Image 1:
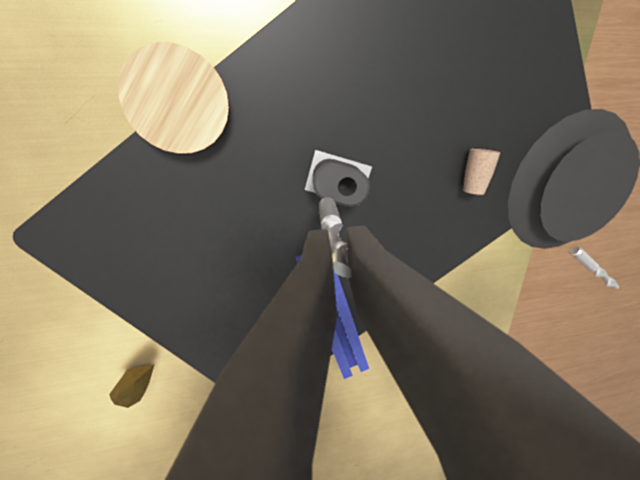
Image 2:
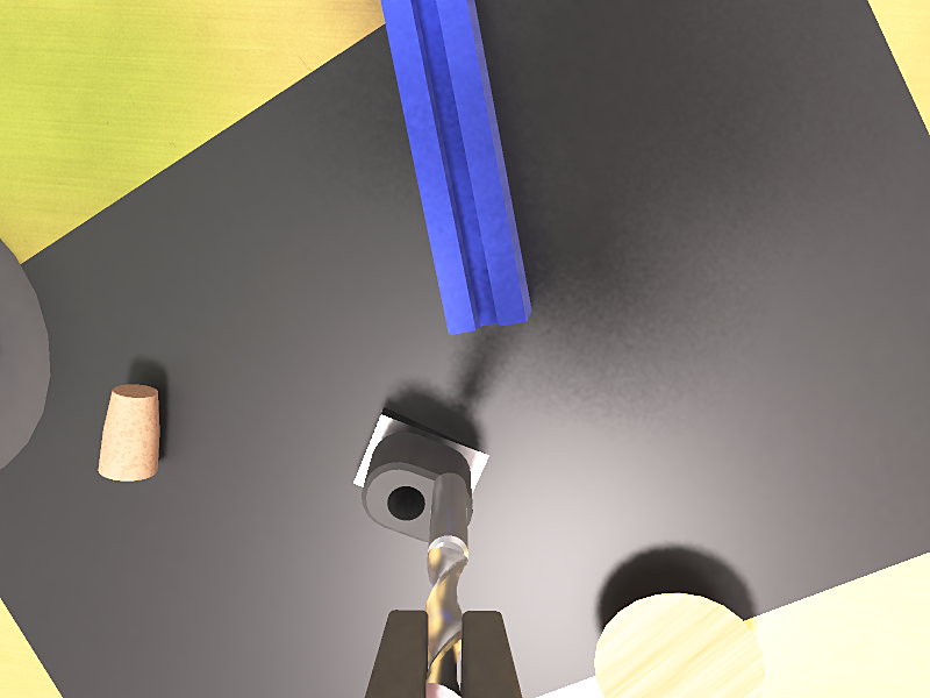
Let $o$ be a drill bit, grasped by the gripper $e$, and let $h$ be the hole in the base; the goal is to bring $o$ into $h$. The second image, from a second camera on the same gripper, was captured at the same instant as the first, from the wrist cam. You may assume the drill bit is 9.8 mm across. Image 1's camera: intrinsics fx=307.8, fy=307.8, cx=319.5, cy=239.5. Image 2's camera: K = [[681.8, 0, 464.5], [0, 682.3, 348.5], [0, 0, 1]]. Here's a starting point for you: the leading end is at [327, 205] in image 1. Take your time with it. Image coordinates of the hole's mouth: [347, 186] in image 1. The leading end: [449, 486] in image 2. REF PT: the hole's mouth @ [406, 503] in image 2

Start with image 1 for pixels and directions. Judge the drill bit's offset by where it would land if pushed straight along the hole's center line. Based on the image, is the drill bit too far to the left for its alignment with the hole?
Yes
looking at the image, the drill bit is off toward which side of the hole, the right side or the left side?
the left side
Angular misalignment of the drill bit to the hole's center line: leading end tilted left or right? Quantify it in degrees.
0°
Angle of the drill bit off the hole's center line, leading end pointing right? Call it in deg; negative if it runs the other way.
0
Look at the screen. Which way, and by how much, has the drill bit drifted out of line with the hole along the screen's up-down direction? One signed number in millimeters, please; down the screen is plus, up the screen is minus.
+10 mm
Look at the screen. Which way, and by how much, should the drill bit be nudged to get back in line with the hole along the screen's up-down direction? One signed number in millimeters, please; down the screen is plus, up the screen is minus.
-10 mm
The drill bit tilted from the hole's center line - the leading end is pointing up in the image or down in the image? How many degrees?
up, 1°
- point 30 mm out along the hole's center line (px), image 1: [354, 198]
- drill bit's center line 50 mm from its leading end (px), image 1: [333, 234]
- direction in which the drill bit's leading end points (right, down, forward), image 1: [-0.04, -0.37, 0.93]
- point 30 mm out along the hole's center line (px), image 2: [398, 558]
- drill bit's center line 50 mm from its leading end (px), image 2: [447, 586]
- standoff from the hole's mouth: 6 mm
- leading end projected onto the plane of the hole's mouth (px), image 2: [449, 478]
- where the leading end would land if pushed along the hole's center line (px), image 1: [326, 202]
